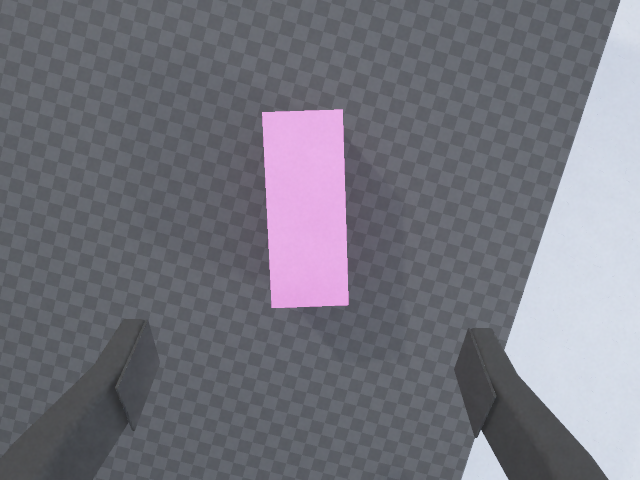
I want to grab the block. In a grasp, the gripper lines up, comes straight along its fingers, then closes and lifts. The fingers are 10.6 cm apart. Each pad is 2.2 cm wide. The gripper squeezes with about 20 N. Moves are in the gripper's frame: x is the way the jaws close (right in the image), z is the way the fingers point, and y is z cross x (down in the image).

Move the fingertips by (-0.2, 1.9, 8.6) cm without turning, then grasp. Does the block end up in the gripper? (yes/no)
yes

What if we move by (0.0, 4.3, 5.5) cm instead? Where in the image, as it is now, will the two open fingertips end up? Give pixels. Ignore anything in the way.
(204, 315) and (413, 320)

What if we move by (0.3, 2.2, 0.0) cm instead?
(173, 381) and (454, 387)

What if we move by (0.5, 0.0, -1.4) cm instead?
(157, 375) and (487, 383)

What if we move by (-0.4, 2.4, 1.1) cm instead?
(164, 359) and (429, 365)
